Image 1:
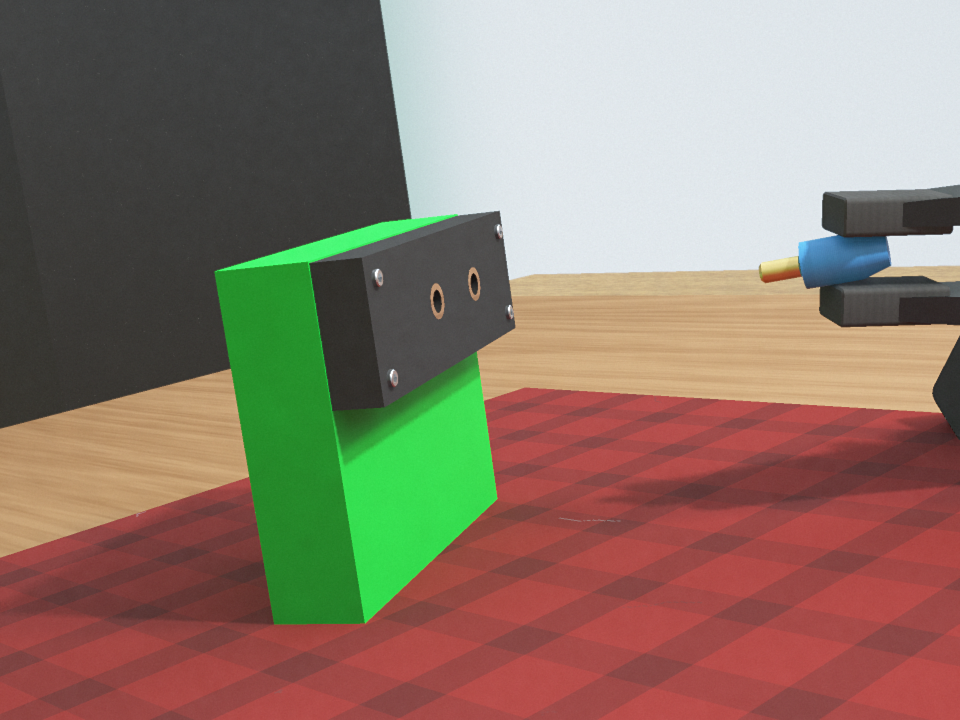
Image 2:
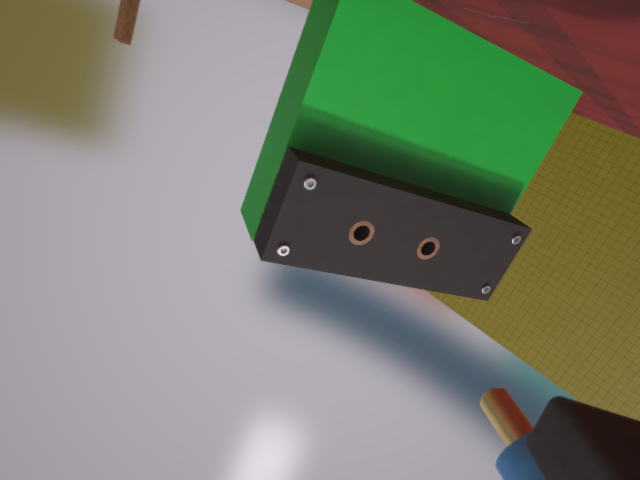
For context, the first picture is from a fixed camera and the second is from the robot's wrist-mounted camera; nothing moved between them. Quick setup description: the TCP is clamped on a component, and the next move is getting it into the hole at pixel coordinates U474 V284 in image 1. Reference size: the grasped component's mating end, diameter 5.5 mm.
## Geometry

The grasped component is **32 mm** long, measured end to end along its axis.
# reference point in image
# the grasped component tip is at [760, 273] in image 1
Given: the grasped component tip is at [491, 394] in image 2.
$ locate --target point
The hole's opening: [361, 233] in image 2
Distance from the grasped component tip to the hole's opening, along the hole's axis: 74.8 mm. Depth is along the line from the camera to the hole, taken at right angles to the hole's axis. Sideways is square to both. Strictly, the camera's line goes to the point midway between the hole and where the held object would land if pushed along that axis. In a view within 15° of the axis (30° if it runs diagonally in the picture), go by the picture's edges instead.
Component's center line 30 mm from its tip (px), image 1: [879, 251]
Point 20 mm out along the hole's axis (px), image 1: [545, 277]
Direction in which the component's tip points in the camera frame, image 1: [-0.92, 0.16, 0.35]
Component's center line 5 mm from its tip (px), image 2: [507, 418]
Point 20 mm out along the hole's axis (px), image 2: [387, 265]
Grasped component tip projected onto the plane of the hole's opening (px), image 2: [346, 213]
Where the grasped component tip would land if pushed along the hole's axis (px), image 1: [486, 298]

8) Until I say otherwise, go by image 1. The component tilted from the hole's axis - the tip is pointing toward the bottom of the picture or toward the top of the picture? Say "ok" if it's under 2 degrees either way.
Down

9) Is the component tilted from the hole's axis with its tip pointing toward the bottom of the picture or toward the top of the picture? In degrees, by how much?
Down, 5 degrees

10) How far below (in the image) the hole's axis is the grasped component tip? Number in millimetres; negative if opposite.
4.3

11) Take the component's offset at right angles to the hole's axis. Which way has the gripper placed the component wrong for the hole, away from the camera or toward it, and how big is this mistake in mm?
Away from the camera, 9.0 mm.
